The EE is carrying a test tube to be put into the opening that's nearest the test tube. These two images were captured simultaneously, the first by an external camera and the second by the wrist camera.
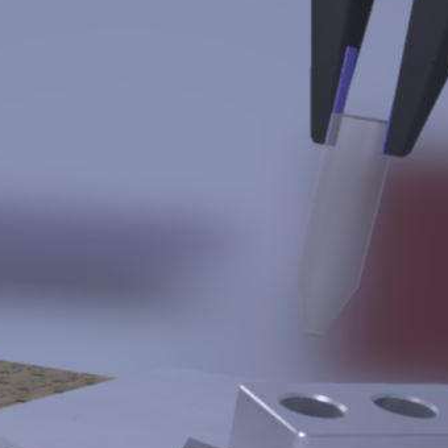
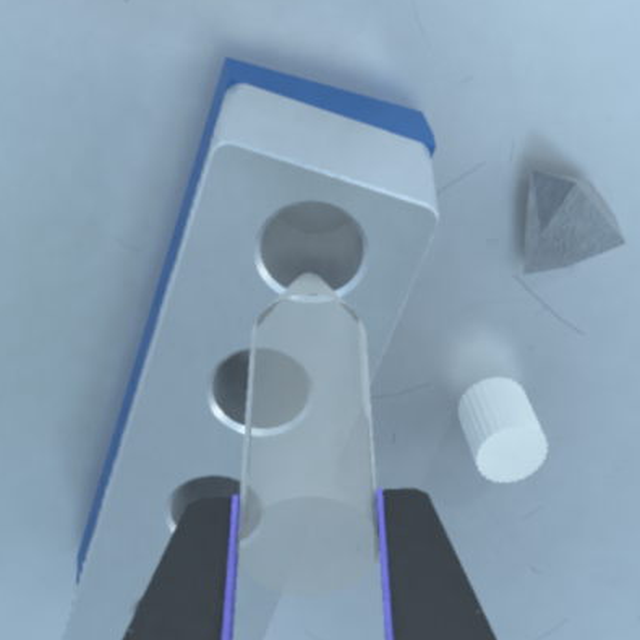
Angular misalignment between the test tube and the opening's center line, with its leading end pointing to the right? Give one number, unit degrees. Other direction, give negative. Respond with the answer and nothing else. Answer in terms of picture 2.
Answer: -2

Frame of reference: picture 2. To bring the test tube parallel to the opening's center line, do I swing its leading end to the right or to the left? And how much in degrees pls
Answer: Right, 2°

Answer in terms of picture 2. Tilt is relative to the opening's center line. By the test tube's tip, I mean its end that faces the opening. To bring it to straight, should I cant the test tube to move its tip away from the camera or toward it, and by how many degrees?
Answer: Tip away from the camera, 4°

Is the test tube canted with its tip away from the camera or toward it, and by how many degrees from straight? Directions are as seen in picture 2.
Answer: Tip toward the camera, 4°

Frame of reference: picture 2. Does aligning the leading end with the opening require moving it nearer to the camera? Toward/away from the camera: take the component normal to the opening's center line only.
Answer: No
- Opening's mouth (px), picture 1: (312, 405)
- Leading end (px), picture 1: (313, 335)
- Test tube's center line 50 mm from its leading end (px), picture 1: (355, 158)
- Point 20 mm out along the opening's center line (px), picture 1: (326, 342)
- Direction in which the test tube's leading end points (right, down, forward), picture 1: [-0.17, 0.93, 0.32]
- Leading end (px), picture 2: (309, 284)
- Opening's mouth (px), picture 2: (311, 253)
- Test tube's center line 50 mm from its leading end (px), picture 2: (308, 490)
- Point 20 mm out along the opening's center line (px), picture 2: (308, 307)
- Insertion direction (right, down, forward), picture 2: [-0.05, -0.53, 0.85]
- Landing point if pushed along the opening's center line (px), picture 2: (312, 224)
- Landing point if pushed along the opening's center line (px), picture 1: (298, 407)

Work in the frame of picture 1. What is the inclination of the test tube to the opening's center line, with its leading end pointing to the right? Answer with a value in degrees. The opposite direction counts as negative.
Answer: -1
